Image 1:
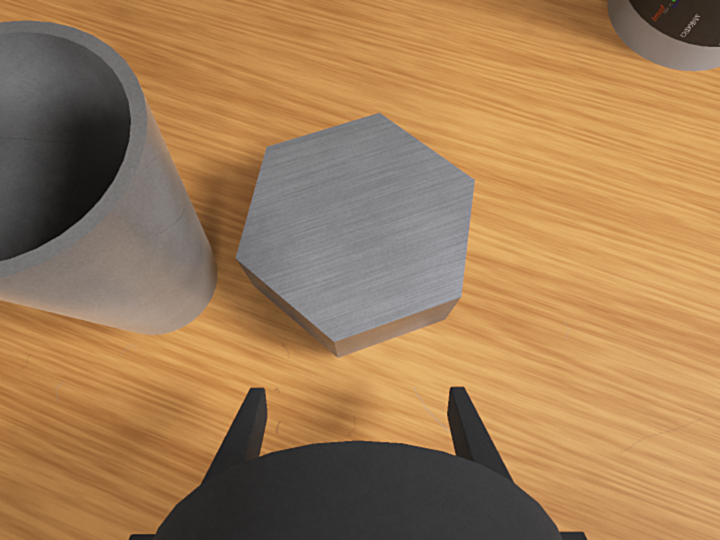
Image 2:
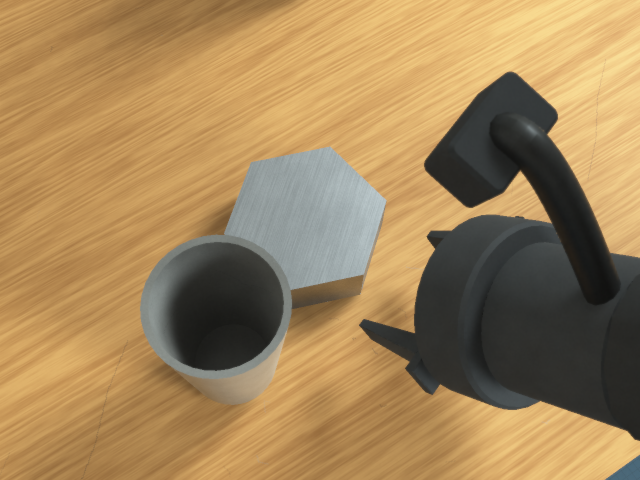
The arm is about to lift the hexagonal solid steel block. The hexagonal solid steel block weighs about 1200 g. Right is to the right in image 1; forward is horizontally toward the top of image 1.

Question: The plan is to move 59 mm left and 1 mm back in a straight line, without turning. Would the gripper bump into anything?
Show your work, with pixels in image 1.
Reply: Path of the gripper's tip: [357, 401] to [160, 404]
Height above the table: 31 mm to 31 mm
Nothing is in the way.
Answer: No.
